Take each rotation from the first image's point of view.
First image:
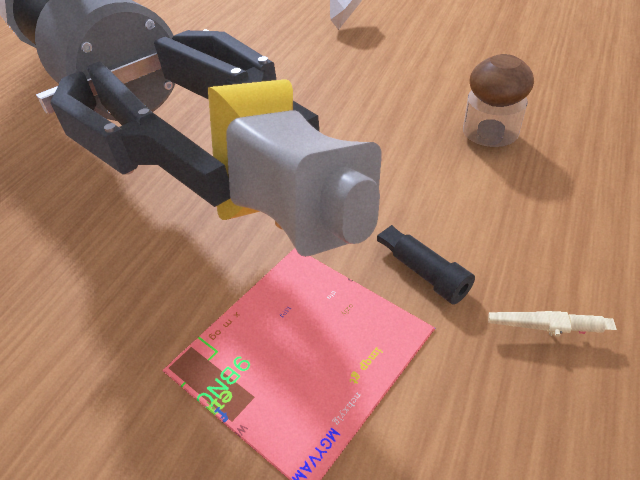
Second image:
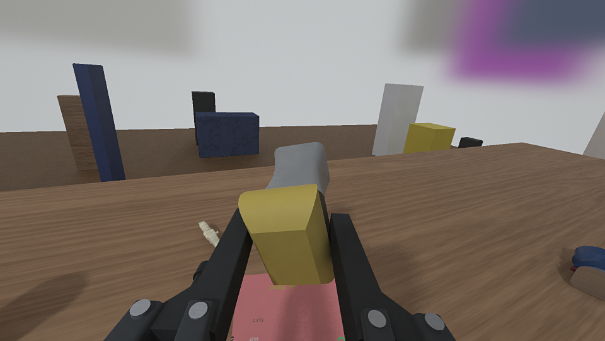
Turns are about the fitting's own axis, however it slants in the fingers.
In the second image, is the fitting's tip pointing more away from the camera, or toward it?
Away
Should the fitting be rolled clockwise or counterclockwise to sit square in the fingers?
Counterclockwise
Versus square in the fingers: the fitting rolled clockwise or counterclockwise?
Clockwise
